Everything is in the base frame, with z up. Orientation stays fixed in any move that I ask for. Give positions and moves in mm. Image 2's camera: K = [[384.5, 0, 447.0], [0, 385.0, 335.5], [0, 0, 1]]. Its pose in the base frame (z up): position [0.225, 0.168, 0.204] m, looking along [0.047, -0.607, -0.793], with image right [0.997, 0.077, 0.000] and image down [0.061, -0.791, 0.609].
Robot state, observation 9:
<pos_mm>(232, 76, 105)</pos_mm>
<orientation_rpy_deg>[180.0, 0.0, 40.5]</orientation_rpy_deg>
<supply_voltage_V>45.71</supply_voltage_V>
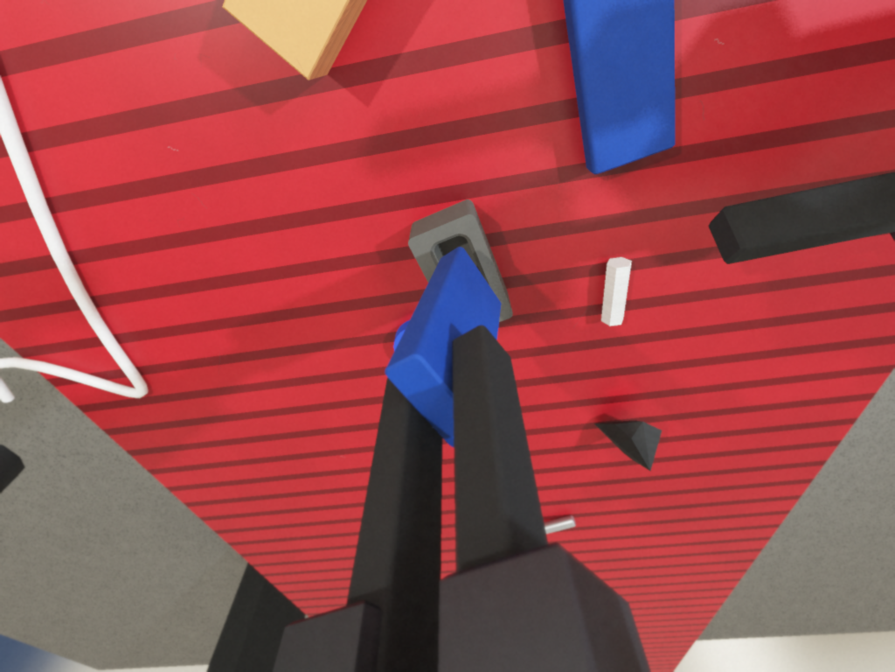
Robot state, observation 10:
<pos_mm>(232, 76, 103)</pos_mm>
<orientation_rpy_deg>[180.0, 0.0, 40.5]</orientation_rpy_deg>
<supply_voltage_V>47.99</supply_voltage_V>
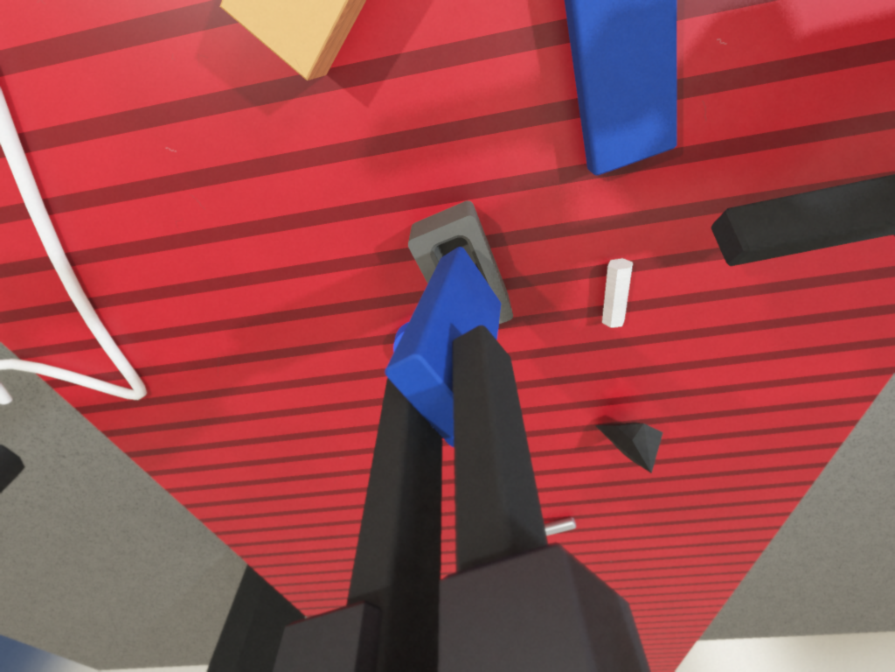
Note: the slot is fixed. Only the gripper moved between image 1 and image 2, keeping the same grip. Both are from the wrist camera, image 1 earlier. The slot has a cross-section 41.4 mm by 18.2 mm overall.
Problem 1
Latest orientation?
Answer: [180.0, 0.0, 40.5]

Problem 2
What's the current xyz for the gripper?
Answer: (232, 76, 103)

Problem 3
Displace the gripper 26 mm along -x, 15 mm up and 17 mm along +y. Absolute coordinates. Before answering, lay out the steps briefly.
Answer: Now at (232, 76, 103)
Move by (-26, 17, 15)
x: 232 - 26 = 206
y: 76 + 17 = 93
z: 103 + 15 = 118
=> (206, 93, 118)
